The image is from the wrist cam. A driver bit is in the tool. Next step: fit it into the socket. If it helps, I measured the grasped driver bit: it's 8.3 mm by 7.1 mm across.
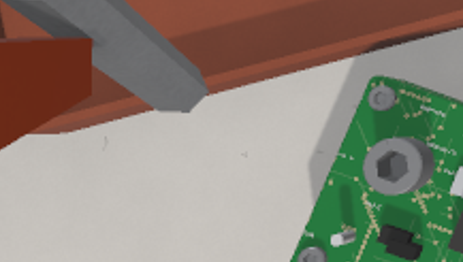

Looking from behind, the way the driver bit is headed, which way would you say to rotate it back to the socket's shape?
Clockwise.

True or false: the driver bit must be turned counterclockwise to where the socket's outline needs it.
False

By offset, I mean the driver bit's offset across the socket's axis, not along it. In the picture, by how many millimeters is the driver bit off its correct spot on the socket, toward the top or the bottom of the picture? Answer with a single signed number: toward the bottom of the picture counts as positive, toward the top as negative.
-14.5 mm

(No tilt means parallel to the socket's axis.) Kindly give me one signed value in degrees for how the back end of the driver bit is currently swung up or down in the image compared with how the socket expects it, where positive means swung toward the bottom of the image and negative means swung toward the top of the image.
-14°

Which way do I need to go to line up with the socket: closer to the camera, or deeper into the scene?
Closer to the camera.

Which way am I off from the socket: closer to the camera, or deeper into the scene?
Deeper into the scene.

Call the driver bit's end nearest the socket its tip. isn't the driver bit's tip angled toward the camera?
no
